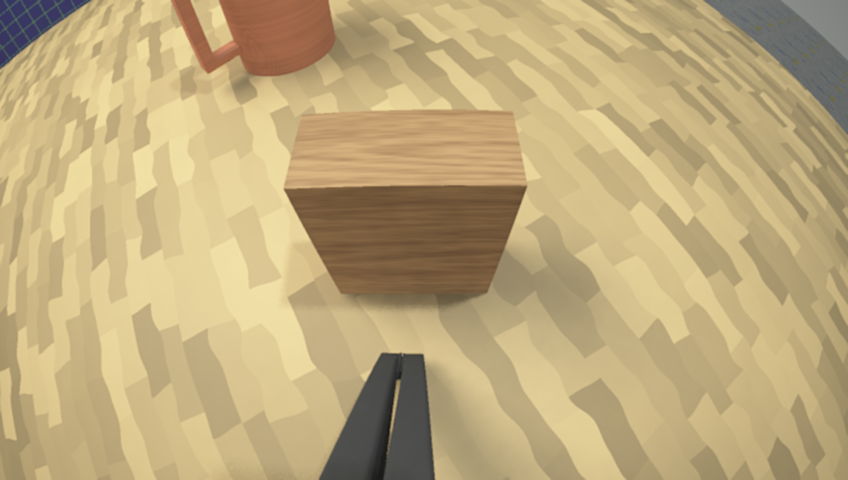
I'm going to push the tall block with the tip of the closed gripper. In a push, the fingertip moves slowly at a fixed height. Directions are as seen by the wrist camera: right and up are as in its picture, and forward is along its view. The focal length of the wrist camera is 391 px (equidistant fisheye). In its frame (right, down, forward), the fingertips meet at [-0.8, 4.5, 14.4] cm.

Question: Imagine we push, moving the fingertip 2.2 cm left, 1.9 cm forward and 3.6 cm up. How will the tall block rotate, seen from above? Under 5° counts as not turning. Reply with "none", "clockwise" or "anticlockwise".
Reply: clockwise

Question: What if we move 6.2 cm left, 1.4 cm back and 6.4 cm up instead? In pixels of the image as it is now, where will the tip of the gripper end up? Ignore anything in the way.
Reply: [233, 187]

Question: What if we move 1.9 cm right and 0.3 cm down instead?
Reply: [453, 365]

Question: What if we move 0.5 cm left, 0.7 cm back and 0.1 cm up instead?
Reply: [388, 360]

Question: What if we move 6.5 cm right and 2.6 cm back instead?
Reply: [592, 372]

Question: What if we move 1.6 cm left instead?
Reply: [360, 356]
